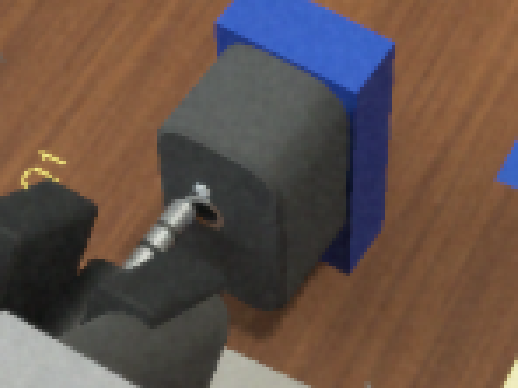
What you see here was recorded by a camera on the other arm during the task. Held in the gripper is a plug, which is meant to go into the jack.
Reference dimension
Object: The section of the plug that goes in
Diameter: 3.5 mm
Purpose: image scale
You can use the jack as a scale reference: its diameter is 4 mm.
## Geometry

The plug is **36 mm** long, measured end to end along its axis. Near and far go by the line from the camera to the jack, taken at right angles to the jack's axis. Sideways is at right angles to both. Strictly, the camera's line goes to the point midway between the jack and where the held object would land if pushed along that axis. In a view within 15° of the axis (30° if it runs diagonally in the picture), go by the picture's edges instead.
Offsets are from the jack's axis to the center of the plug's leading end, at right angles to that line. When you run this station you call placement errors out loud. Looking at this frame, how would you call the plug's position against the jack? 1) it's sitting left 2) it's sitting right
1
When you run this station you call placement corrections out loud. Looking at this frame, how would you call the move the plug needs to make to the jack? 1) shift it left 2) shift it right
2
